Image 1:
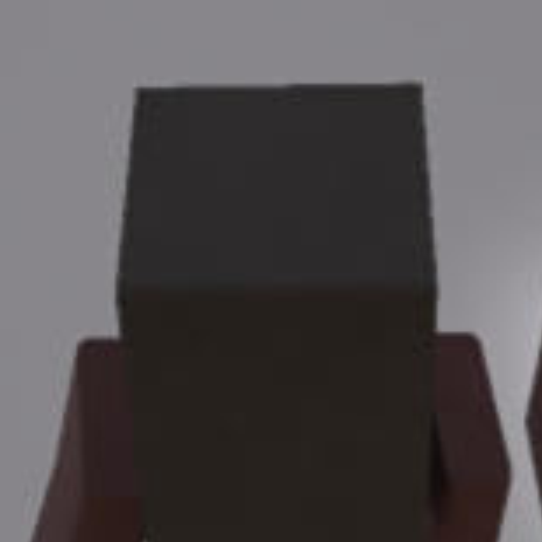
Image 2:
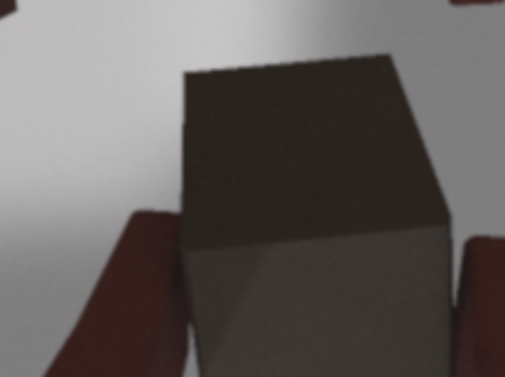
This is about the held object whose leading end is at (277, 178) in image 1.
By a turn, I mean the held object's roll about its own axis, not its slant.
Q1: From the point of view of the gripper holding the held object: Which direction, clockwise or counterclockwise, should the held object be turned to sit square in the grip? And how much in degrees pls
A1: clockwise, 7°

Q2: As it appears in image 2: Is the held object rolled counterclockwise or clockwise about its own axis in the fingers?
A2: counterclockwise

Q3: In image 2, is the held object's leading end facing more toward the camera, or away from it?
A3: away
